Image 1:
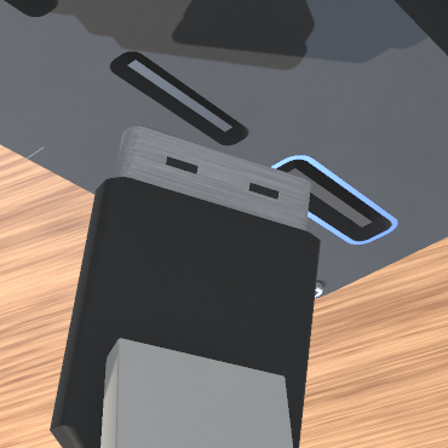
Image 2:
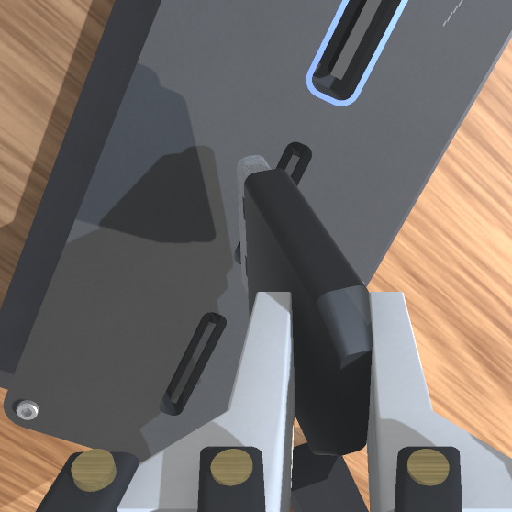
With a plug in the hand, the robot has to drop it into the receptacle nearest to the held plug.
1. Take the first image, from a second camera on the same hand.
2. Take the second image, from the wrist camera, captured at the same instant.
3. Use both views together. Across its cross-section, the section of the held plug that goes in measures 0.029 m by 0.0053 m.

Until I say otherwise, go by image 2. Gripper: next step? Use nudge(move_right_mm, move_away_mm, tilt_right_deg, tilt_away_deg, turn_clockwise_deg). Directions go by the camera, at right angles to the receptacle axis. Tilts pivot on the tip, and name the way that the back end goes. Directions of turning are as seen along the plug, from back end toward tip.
nudge(3.8, 2.3, -17, -10, 27)
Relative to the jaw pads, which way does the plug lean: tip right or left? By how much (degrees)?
Left, 21.6 degrees
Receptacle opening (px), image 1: (183, 101)
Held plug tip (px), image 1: (219, 158)
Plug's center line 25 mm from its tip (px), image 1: (195, 325)
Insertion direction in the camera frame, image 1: [-0.15, -0.84, 0.52]
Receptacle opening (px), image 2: (271, 206)
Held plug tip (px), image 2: (252, 223)
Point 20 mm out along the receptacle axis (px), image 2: (274, 250)
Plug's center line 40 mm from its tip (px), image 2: (332, 366)
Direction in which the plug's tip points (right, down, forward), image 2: [-0.37, -0.56, 0.74]
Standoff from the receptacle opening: 13.1 mm
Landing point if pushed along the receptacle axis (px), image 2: (252, 196)
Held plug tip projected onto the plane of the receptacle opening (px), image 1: (207, 88)
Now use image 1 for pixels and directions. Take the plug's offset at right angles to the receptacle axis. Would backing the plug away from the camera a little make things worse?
No
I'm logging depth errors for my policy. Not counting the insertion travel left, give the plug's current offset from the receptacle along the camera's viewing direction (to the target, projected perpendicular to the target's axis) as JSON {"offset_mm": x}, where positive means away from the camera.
{"offset_mm": -2.1}
